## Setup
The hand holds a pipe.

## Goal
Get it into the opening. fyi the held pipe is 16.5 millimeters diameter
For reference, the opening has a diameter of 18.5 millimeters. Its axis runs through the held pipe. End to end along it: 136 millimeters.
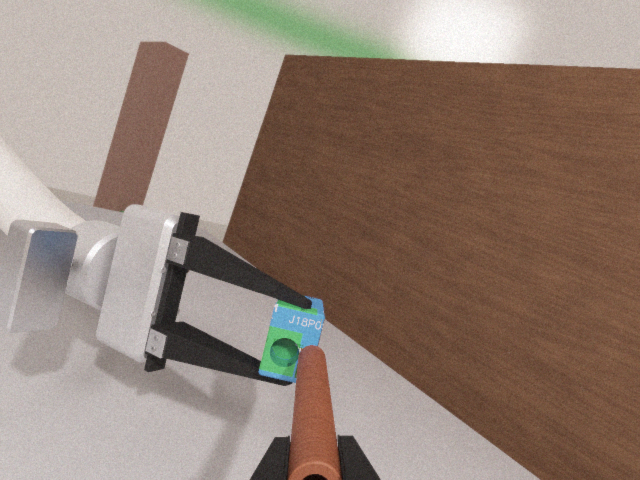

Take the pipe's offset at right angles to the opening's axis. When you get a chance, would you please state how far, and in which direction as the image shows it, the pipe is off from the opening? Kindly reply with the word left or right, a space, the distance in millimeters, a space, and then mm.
right 17.0 mm
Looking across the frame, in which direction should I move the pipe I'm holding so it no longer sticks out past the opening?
To the left.
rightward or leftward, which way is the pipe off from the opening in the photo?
rightward
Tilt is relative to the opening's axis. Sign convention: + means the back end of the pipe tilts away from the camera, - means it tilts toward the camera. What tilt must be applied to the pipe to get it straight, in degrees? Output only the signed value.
+1.9
